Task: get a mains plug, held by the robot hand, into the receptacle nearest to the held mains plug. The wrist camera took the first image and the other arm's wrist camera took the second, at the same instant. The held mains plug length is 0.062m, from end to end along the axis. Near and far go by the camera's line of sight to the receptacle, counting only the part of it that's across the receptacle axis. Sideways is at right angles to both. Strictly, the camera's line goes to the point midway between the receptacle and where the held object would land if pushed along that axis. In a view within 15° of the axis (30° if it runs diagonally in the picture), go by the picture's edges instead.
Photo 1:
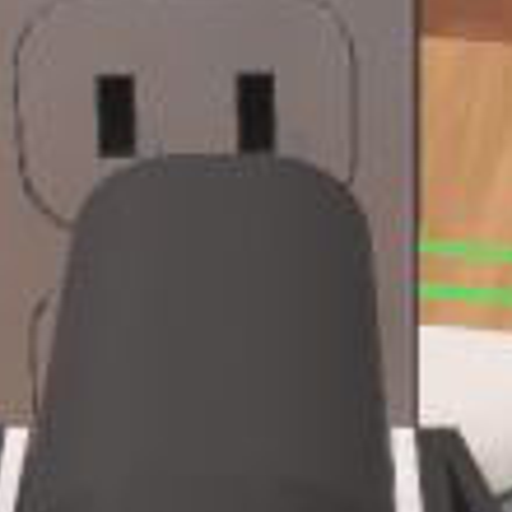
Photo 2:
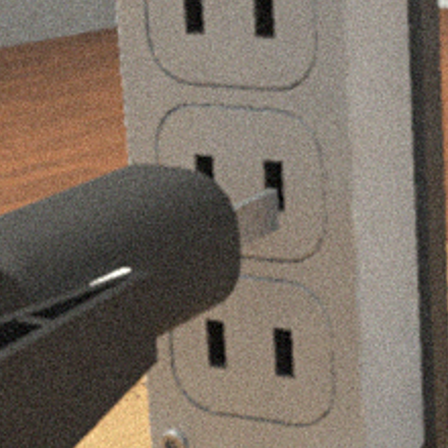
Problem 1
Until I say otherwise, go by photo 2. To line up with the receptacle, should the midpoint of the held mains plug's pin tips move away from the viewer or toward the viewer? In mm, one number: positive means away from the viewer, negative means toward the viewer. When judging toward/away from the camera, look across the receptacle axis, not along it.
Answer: 2.7
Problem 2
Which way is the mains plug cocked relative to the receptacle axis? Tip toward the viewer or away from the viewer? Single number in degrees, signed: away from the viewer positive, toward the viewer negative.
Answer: -1
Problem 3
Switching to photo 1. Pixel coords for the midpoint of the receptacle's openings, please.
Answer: (186, 115)
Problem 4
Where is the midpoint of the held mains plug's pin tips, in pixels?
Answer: (227, 161)
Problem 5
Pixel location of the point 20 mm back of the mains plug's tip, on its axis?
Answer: (221, 280)
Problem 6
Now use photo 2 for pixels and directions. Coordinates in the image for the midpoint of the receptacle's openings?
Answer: (239, 183)
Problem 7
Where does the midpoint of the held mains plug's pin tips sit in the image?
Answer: (239, 204)
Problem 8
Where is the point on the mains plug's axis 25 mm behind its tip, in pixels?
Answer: (145, 247)
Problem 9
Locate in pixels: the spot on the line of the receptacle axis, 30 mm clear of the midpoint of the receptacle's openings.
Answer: (129, 233)
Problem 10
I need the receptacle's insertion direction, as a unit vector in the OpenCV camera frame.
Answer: [0.41, -0.24, 0.88]
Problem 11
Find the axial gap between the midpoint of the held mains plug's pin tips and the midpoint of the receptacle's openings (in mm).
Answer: 6.2
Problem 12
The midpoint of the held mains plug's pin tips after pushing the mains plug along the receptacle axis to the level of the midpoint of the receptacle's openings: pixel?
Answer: (260, 194)
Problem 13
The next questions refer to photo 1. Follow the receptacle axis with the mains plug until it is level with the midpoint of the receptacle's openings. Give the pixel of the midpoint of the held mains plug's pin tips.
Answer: (227, 129)
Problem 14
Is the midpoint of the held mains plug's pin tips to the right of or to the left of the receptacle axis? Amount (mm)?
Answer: 3.8 mm right
